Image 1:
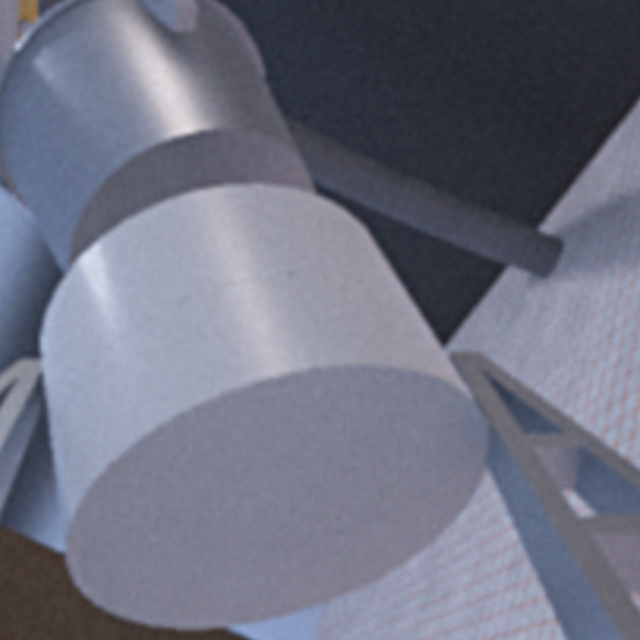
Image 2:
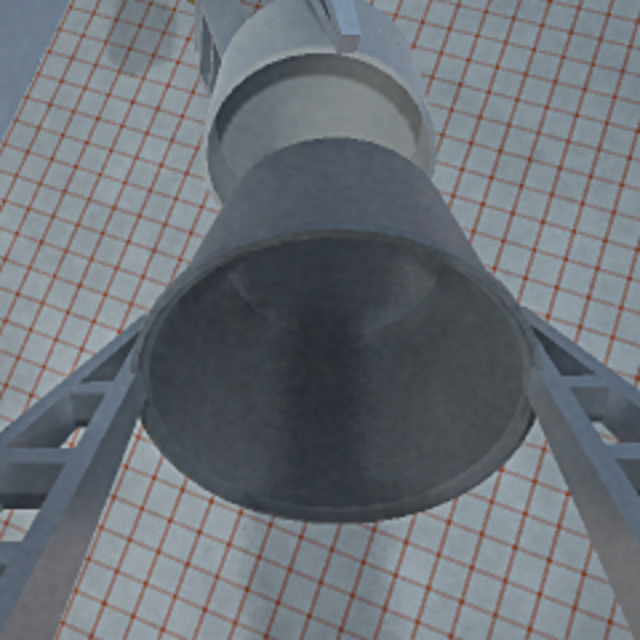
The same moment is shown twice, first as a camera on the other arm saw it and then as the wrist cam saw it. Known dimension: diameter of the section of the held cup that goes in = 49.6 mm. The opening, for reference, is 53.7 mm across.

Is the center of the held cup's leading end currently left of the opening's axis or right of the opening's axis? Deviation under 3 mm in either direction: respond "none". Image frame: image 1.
none
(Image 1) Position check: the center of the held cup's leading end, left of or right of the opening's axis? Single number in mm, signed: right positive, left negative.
+2
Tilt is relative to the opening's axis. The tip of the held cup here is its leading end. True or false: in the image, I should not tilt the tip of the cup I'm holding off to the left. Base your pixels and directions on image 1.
False
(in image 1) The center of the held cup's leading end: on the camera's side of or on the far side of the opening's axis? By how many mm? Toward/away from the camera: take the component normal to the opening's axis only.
4 mm to the far side
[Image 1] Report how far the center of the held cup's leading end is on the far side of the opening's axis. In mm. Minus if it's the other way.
+4
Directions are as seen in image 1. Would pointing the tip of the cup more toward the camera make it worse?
No
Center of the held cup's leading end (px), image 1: (197, 246)
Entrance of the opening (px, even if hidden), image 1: (219, 336)
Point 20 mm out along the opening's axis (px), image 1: (192, 260)
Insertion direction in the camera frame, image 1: [0.22, 0.69, -0.69]
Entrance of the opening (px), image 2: (317, 164)
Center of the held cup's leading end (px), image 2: (333, 248)
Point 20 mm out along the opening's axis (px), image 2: (317, 212)
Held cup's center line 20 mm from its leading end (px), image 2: (333, 304)
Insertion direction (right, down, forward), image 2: [0.03, -0.69, 0.72]
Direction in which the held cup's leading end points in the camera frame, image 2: [0.05, -0.62, 0.78]
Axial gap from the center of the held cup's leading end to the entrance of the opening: 28 mm
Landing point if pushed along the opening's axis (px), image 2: (331, 176)
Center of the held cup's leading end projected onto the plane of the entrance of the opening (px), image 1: (235, 350)
